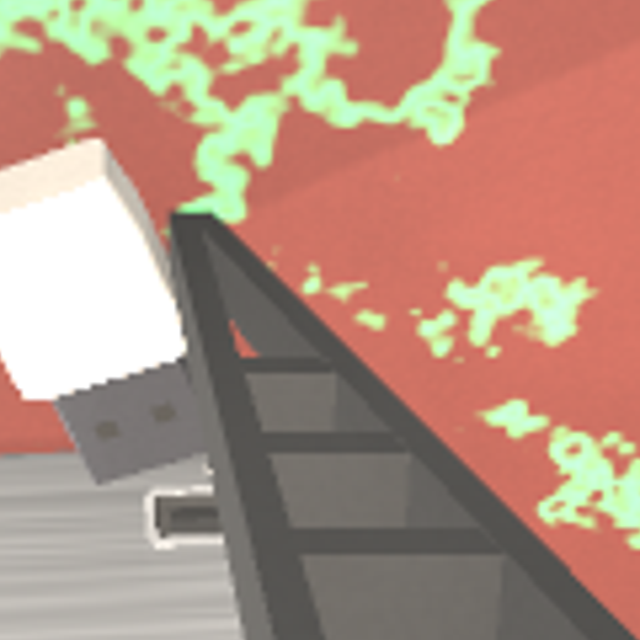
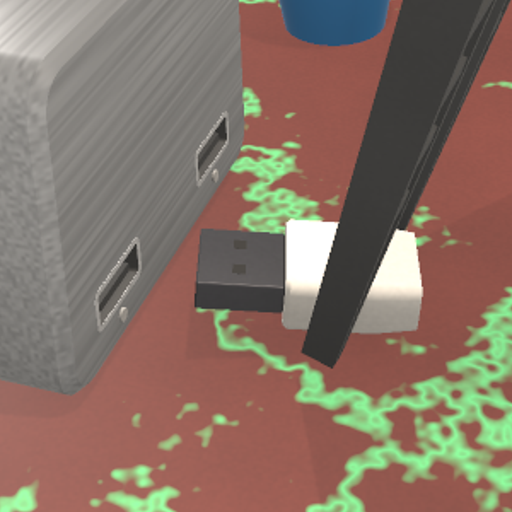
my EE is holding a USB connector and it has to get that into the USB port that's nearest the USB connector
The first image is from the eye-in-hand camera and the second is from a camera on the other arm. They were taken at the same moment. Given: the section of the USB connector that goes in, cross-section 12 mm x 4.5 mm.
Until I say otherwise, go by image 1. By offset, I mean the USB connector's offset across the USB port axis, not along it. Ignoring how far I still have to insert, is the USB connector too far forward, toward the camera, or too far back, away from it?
It's too far forward.
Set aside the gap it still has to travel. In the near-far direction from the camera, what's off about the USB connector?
It's too near the camera.
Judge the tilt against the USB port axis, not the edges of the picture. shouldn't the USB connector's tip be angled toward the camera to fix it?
no
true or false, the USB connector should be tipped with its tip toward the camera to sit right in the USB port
false
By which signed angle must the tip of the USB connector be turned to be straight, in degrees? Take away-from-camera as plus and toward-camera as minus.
+5°
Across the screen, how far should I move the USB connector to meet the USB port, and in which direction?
5.6 mm to the right
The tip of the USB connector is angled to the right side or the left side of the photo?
It is angled to the right side.
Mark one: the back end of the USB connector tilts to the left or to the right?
left
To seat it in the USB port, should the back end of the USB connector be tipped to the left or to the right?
right
